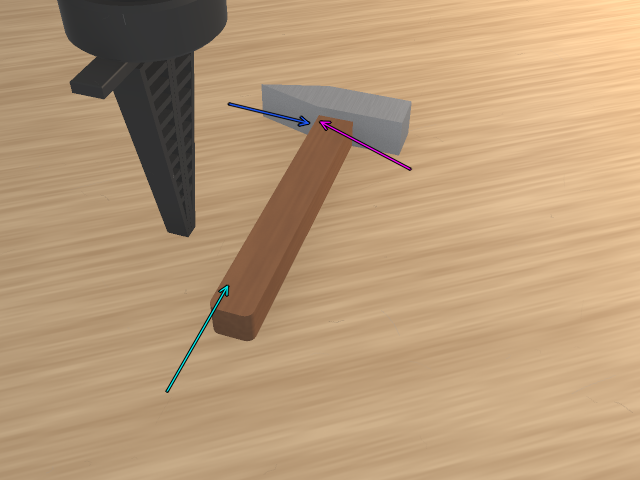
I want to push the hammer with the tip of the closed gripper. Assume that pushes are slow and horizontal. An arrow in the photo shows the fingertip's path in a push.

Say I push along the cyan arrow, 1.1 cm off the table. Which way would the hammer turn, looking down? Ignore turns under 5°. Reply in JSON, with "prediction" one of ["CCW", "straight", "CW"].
{"prediction": "straight"}
